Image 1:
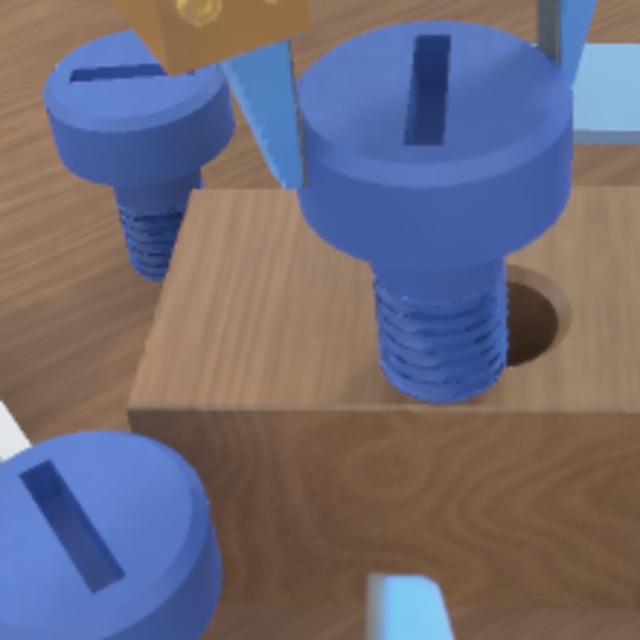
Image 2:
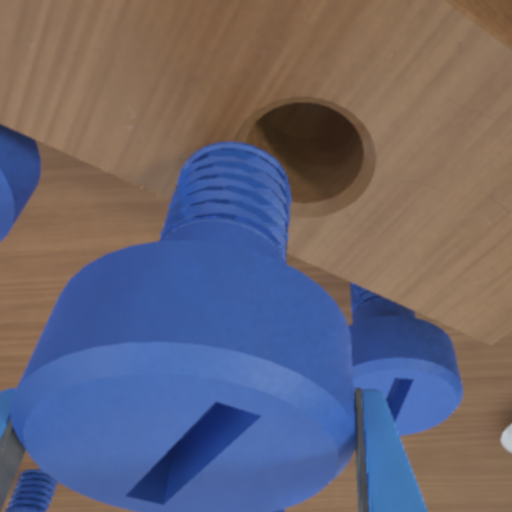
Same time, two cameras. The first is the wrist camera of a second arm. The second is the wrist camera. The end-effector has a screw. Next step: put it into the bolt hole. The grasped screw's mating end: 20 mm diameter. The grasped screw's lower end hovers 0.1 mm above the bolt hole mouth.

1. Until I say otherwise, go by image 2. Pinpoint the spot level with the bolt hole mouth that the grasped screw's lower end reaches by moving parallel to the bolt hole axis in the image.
(236, 185)

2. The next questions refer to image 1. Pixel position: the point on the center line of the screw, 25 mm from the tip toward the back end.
(437, 235)

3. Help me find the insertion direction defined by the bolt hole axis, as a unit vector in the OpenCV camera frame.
[0.06, 0.77, 0.63]

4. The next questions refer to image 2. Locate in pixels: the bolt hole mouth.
(303, 163)

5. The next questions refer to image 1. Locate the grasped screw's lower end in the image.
(444, 359)

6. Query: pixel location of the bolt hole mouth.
(493, 313)

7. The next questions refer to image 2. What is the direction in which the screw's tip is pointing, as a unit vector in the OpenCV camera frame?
[0.00, -0.69, 0.73]

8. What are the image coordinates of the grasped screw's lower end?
(236, 186)

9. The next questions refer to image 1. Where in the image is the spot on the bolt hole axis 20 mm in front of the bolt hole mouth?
(491, 216)

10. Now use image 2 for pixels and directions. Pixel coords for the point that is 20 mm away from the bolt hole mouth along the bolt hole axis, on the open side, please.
(301, 241)

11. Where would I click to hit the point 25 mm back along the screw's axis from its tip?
(217, 290)

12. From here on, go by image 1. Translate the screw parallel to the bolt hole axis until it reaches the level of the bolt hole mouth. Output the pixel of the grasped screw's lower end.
(444, 360)

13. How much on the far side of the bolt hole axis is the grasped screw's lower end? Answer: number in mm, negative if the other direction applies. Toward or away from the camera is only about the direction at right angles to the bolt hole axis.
-10.2

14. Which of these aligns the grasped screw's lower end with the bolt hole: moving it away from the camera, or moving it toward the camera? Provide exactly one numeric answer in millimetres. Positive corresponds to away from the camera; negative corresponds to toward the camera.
10.2

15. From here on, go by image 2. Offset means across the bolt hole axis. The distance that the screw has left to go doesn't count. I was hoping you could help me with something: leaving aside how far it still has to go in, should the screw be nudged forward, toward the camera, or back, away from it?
forward

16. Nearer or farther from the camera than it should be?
farther
